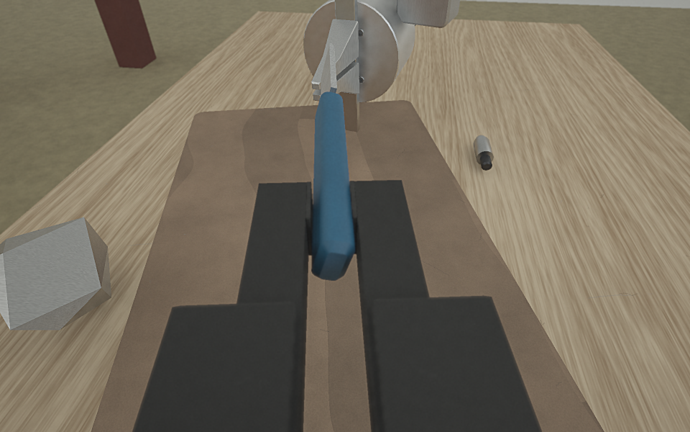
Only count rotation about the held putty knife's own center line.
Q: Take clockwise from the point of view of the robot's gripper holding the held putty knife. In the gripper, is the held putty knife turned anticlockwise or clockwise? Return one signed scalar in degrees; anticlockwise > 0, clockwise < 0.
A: -15.7
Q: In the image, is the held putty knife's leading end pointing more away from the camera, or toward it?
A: away
